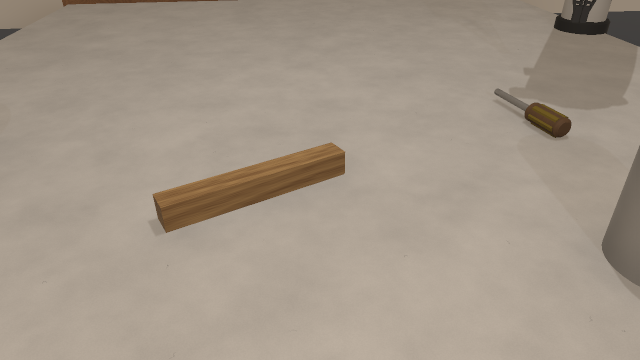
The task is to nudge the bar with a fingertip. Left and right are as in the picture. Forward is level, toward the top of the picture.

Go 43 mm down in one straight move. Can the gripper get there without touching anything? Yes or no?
Yes
